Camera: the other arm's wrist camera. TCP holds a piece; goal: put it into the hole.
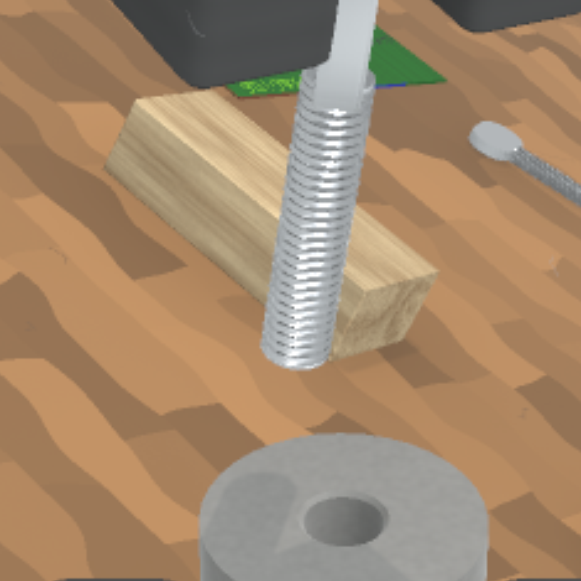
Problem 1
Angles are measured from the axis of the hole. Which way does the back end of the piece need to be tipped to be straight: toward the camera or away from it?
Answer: The back end needs to be tipped away from the camera.
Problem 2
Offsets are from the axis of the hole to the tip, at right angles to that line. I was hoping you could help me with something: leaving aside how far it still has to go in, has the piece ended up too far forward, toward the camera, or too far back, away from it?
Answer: back
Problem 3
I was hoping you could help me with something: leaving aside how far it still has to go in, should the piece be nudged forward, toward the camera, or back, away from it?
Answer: forward
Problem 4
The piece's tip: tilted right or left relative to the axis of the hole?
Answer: left
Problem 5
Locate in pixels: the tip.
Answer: (295, 349)
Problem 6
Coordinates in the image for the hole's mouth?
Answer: (343, 517)
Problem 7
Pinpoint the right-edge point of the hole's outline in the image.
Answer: (384, 518)
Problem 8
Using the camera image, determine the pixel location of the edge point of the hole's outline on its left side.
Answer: (303, 517)
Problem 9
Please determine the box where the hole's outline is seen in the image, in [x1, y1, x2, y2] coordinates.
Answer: [303, 493, 383, 542]
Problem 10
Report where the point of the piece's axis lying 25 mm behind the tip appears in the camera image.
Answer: (345, 36)
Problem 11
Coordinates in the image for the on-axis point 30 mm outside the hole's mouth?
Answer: (348, 123)
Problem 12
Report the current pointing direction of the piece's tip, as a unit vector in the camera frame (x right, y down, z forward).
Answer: [-0.13, 0.88, 0.46]
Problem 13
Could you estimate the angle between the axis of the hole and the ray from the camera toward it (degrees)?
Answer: 53°
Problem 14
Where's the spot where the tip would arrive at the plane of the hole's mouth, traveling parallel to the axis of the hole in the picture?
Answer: (294, 453)
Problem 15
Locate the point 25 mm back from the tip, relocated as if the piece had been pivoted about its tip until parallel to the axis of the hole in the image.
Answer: (295, 21)
